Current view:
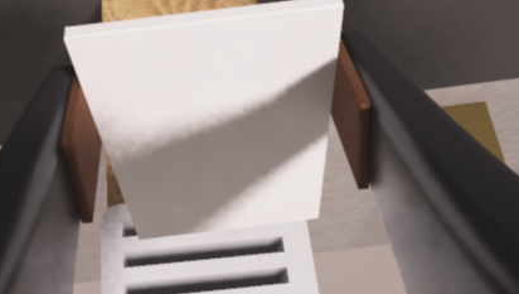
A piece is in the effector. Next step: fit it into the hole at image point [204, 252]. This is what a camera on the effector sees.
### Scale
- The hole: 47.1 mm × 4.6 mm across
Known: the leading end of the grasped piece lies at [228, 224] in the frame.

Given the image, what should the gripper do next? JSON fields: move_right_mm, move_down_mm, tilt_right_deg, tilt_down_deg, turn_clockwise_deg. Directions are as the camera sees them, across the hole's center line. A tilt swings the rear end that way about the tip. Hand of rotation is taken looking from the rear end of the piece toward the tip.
{"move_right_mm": -5.8, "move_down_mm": -1.2, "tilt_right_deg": 5, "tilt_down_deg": 8, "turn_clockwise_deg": 0}
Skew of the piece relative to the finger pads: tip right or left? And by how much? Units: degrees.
0 deg
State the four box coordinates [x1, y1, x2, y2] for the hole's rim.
[122, 236, 284, 268]
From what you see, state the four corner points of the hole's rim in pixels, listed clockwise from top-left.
[122, 252], [282, 236], [284, 251], [123, 268]
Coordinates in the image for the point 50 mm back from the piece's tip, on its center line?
[215, 114]
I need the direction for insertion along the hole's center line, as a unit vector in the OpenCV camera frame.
[-0.03, 0.49, 0.87]
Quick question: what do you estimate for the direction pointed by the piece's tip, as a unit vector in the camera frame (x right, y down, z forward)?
[0.06, 0.61, 0.79]
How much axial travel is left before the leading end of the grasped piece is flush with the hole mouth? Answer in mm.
Unclear when looking along the axis: roughly 21 to 43 mm. A side view would help.
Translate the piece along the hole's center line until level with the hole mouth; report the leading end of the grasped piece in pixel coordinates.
[223, 256]
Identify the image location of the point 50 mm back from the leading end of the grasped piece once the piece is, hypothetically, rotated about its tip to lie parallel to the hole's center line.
[238, 148]
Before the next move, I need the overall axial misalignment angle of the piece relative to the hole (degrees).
10 deg
